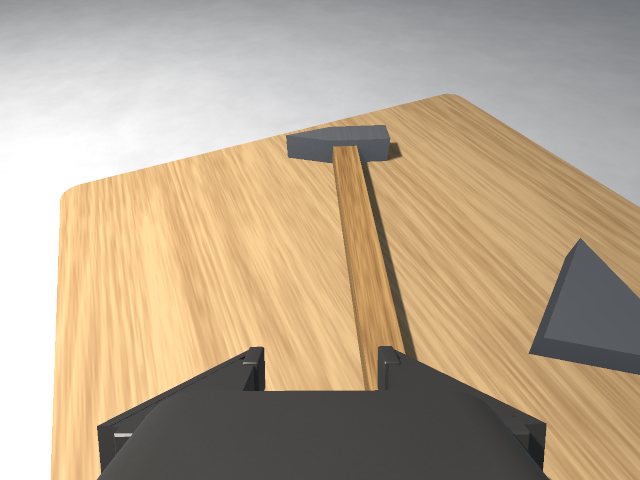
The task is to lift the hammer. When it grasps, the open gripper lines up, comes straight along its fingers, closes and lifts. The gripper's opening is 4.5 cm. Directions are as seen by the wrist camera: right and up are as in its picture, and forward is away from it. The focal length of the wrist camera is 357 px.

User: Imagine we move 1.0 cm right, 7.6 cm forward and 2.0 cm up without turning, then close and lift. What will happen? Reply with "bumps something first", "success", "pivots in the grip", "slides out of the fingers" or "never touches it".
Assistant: bumps something first
